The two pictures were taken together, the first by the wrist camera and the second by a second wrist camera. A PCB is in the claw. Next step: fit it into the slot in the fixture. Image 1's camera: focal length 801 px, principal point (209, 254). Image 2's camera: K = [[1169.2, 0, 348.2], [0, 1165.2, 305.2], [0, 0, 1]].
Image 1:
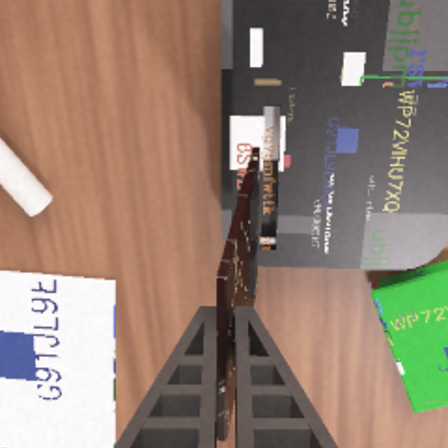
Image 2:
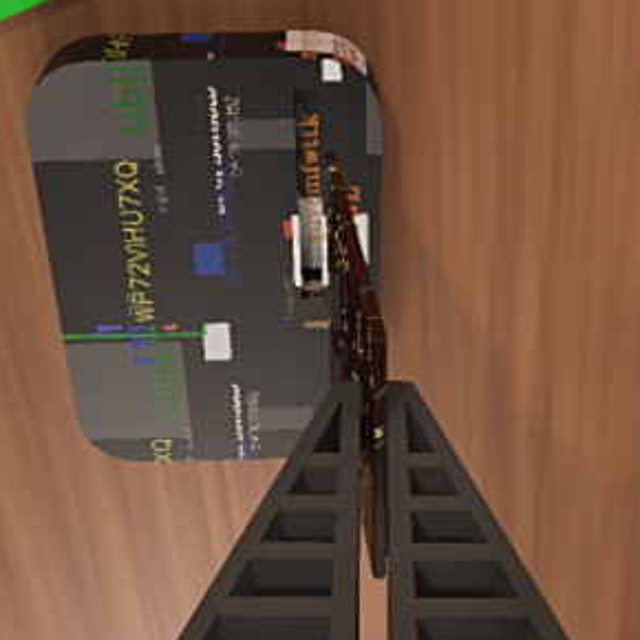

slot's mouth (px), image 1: (270, 181)
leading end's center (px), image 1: (255, 222)
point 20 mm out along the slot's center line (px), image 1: (270, 224)
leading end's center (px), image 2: (332, 262)
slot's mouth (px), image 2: (309, 199)
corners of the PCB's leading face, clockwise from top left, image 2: (324, 152), (335, 151), (339, 360), (329, 361)
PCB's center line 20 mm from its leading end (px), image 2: (349, 335)
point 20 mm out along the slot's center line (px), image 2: (309, 261)
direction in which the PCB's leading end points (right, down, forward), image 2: [-0.13, -0.54, 0.83]
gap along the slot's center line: 19.9 mm
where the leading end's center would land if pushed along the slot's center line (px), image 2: (330, 200)
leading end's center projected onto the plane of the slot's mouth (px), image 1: (256, 180)

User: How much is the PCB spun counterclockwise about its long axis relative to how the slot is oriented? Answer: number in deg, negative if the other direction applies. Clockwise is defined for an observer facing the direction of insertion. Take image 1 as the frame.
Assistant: 0.0

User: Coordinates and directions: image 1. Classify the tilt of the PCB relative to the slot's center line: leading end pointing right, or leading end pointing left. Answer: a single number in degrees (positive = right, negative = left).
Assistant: 6.0

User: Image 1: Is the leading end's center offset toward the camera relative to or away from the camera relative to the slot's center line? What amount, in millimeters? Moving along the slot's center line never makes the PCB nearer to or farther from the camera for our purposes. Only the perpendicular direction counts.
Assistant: 0.3 mm toward
